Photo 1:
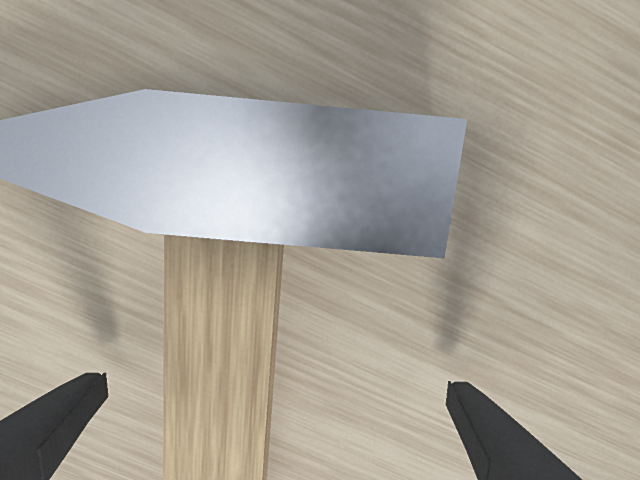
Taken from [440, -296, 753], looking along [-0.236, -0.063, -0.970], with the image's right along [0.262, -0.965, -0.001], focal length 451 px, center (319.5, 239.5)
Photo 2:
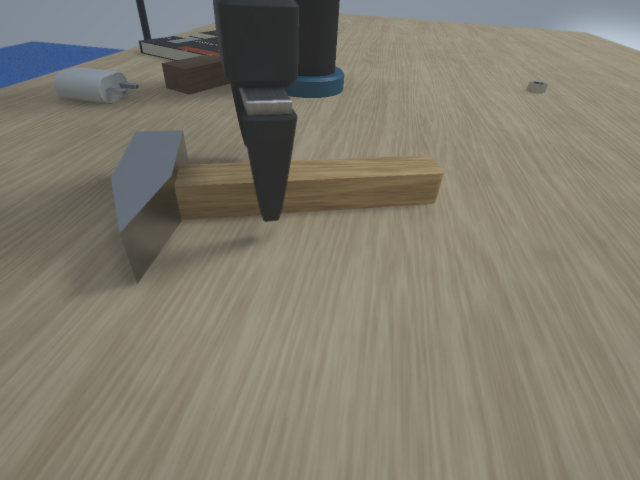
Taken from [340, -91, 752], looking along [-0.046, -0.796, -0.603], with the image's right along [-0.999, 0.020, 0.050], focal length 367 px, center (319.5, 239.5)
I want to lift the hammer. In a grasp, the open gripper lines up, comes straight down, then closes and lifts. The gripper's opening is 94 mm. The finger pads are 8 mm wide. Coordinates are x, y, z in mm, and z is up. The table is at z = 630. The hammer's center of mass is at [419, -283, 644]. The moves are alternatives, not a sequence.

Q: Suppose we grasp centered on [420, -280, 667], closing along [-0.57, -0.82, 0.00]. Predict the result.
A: The fingers miss it, and close on air.

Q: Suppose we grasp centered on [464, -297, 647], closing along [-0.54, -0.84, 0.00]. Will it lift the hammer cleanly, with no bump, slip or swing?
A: No.
